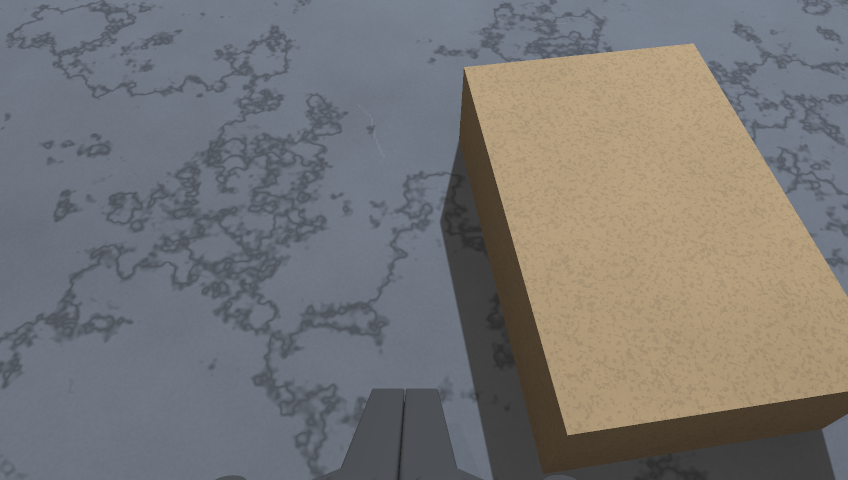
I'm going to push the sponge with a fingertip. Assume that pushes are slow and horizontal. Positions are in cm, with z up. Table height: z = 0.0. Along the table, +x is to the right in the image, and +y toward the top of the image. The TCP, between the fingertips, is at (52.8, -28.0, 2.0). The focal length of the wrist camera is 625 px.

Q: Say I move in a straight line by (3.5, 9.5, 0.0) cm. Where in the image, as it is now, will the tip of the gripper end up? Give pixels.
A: (538, 92)

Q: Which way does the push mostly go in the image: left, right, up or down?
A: up

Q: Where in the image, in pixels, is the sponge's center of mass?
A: (627, 232)

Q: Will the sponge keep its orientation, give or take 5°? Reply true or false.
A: false

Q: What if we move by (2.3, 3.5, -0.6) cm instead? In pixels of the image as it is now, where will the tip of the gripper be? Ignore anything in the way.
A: (508, 296)
